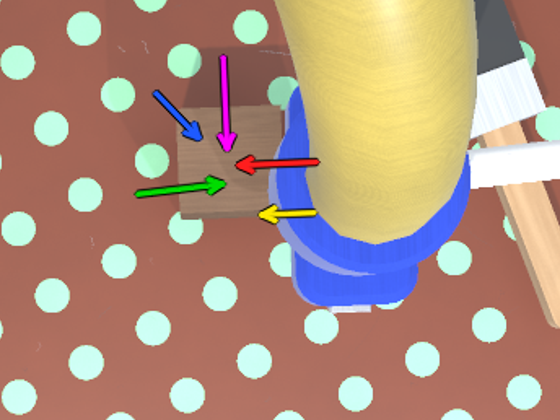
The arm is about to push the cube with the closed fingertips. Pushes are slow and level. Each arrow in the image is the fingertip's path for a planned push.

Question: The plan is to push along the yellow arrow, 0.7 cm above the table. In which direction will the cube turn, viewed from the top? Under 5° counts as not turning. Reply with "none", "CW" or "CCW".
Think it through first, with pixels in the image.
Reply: The push goes from (314, 212) to (262, 214).
In the image, it goes mostly left.
The center of mass is at (228, 164).
The push's line passes below the center of mass.
Pushing left, below the center of mass, turns it clockwise.
Answer: CW
